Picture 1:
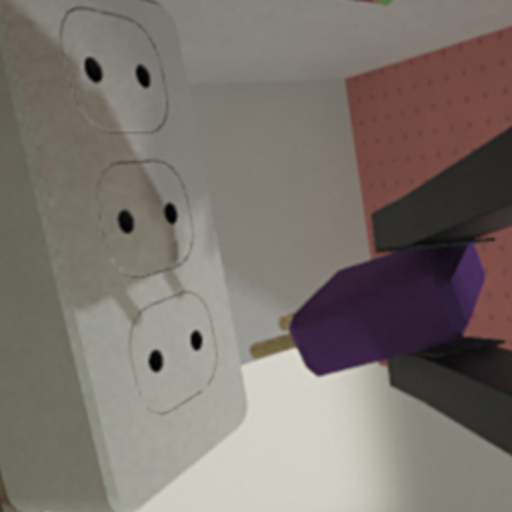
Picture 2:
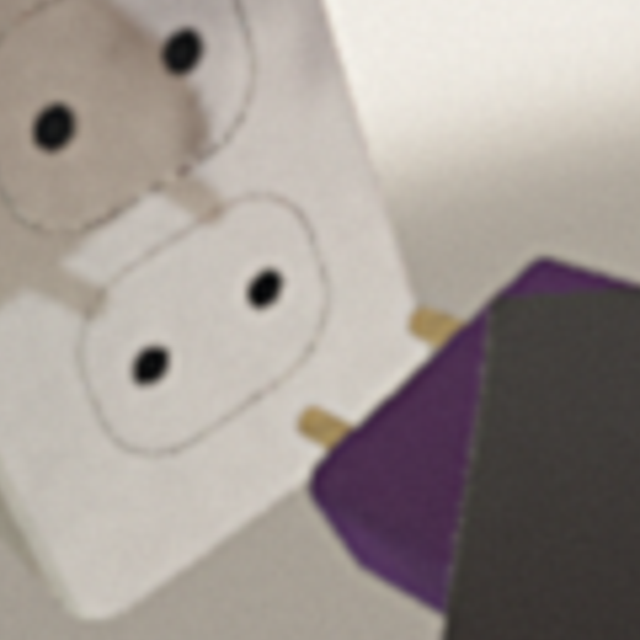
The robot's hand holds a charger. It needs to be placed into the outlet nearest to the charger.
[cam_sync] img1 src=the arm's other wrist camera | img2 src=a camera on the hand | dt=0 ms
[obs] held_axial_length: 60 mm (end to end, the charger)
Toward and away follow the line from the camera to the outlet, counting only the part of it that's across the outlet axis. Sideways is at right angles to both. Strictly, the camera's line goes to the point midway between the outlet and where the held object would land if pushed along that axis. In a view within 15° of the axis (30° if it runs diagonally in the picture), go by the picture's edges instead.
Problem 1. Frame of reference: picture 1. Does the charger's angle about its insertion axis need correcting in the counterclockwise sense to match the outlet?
No.

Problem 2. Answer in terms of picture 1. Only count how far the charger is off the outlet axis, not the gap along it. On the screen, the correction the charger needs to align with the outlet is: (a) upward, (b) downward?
(b) downward

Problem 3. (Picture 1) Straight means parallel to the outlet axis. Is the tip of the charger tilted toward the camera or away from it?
away

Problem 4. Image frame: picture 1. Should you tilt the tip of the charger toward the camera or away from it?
toward

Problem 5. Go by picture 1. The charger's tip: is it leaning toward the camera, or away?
away

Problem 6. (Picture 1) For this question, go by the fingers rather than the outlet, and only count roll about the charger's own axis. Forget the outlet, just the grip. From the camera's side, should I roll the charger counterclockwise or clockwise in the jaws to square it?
clockwise

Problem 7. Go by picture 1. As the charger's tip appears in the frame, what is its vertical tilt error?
Tip tilted down

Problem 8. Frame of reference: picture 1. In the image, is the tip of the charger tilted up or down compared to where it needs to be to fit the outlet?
down

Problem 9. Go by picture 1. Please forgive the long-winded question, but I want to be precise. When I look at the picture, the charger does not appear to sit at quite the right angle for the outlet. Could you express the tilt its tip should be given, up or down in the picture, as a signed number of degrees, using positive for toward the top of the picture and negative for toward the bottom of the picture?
+11°

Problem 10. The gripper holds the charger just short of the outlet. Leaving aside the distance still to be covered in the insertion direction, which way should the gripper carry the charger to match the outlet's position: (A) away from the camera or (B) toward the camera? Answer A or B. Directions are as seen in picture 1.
B

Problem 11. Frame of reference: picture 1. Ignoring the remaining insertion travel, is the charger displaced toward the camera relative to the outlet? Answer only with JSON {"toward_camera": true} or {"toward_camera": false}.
{"toward_camera": false}
